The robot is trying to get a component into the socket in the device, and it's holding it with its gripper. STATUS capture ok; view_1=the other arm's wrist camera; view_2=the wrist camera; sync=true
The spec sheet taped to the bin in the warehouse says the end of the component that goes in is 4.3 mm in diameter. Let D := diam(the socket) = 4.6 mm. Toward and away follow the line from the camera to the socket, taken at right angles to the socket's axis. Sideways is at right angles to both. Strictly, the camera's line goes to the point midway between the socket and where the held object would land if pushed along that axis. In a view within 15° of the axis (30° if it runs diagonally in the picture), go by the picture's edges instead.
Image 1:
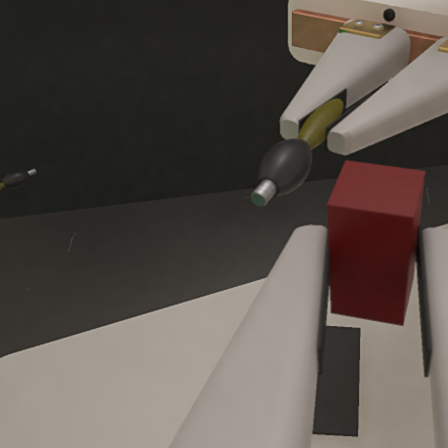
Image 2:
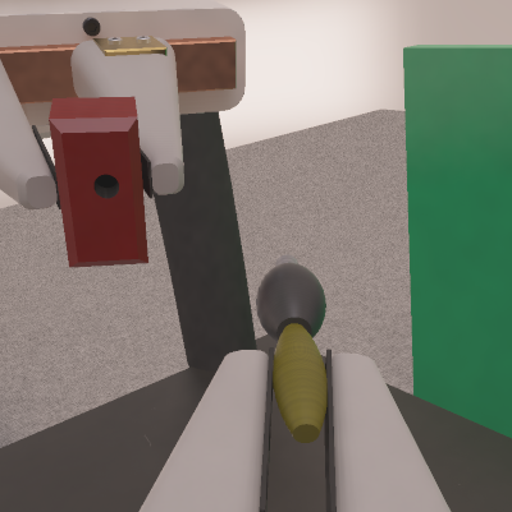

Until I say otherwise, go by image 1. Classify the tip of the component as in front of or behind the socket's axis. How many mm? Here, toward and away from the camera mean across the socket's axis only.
23 mm behind
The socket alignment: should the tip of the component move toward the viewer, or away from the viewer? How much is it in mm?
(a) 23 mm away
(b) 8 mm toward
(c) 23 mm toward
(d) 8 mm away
c
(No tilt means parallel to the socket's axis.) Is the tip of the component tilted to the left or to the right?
The tip is tilted to the left.
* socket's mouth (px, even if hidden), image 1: (379, 207)
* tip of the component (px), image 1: (258, 199)
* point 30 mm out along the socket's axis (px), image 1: (402, 132)
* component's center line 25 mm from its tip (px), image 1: (301, 147)
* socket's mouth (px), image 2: (106, 186)
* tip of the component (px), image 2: (286, 264)
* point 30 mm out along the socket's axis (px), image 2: (107, 255)
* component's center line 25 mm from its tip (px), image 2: (294, 333)
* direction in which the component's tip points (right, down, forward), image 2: [-0.05, -0.56, 0.83]
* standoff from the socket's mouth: 12 mm
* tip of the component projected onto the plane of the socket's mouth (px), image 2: (275, 239)
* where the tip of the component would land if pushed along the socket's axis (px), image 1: (241, 230)
